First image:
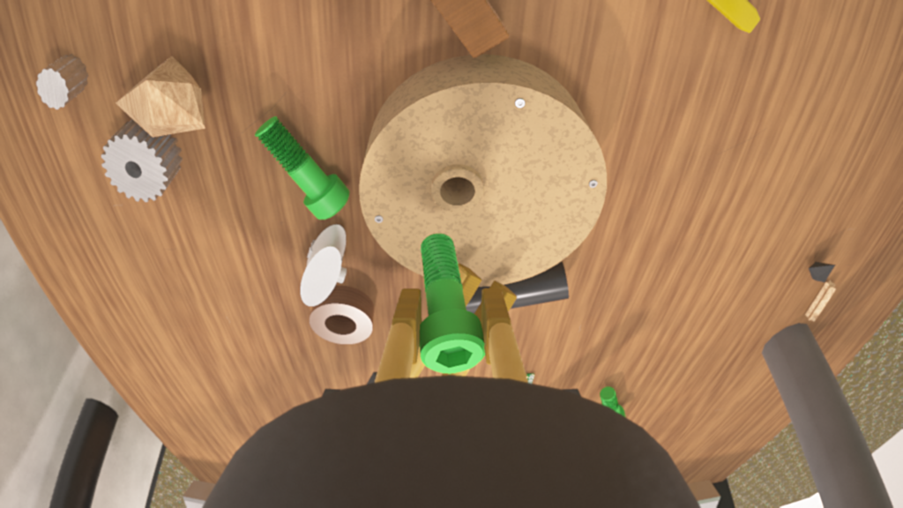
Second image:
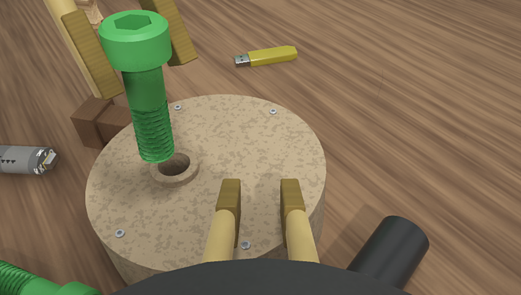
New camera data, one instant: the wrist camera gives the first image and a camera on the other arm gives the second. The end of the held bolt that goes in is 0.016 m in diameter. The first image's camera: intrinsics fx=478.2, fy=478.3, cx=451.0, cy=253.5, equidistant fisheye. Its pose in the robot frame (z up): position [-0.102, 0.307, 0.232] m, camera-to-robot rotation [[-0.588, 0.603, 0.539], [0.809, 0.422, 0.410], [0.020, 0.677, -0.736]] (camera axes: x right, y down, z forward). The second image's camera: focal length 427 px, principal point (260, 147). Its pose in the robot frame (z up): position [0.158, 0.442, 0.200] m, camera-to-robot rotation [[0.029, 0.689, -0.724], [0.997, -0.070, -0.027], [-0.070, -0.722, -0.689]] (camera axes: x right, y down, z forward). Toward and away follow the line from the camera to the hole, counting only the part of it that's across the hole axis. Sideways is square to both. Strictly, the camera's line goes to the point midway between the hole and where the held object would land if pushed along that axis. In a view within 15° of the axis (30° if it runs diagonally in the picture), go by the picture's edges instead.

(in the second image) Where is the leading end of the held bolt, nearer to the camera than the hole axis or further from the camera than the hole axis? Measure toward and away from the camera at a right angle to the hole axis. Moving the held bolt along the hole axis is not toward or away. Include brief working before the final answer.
The second image: tip at (157, 152), hole at (173, 164)
The first image: tip at (437, 245), hole at (457, 191)
Let g be the gap along the axis, d the offset away from the second image's camera, and s the offset to the right in the second image
s ≈ -5.8 mm
In the second image it looks 7.1 mm out along the axis: 0.73 g + 0.69 d + 0.01 s = 7.1
In the first image it looks 24.1 mm out along the axis: 0.58 g - 0.77 d + 0.28 s = 24.1
Solving: g = 24.2 mm, d = -15.2 mm
Answer: Nearer

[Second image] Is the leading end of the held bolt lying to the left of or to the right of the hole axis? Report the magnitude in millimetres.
5.8 mm left

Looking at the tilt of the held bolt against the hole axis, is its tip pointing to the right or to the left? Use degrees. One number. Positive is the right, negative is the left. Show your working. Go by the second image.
Tip at (157, 152)
50 mm back along its center line: (138, 53)
If it were straight, that would be at (126, 57)
The difference has a component of 13.3 px to the right
At about 2.73 px/mm, that's 13.3 / 2.73 = 4.9 mm
Its back end leans asin(4.9 / 50) = 6° that way, so its tip points to the left
Answer: -6
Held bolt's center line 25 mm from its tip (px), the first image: (443, 284)
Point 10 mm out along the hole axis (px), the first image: (458, 203)
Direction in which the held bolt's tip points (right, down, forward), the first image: [-0.12, -0.68, 0.73]
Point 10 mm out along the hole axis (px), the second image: (169, 150)
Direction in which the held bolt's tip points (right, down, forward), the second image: [-0.01, 0.76, 0.65]
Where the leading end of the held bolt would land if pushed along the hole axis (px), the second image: (169, 187)
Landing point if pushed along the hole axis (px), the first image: (437, 212)
